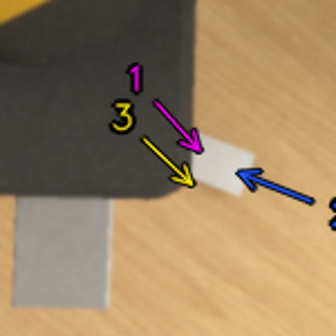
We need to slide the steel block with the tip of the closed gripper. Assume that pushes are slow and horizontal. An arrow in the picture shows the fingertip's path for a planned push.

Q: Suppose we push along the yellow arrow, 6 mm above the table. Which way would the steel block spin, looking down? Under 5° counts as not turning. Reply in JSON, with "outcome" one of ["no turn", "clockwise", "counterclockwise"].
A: {"outcome": "counterclockwise"}
